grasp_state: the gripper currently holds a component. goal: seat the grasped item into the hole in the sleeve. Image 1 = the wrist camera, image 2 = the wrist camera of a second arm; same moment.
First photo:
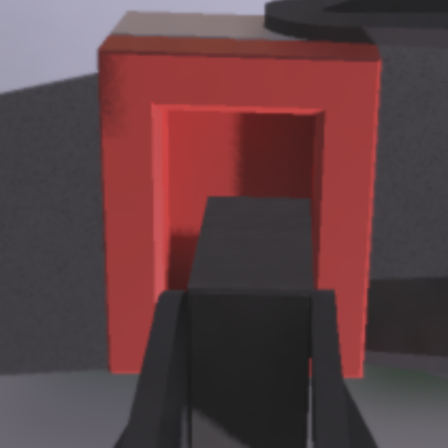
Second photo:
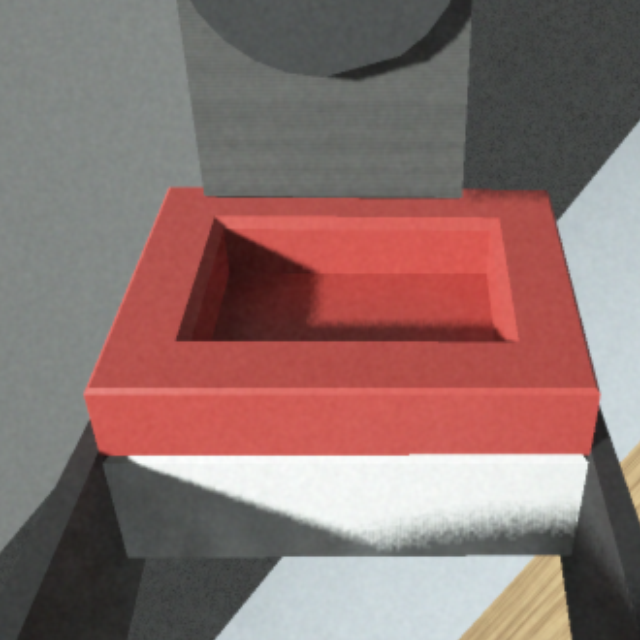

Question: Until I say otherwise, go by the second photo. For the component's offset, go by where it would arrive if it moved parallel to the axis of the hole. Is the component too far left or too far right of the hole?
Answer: left
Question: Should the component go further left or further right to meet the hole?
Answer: right
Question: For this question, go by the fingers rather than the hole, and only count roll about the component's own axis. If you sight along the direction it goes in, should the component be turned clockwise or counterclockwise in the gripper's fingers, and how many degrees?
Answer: Counterclockwise, 2 degrees
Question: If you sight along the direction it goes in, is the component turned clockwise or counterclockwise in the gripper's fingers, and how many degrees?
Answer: Clockwise, 2 degrees
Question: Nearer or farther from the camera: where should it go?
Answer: farther
